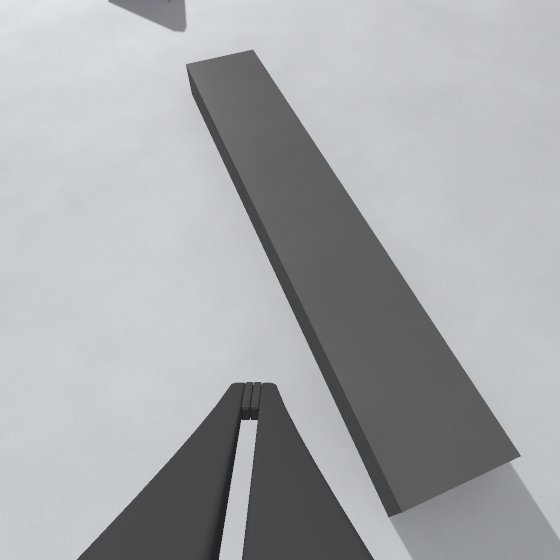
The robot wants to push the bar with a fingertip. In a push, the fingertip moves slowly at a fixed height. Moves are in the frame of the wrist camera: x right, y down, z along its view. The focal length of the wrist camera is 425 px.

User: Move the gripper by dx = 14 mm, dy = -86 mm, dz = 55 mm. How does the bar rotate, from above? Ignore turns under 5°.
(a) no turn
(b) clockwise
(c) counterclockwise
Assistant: a

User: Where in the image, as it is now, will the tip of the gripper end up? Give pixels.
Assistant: (291, 169)
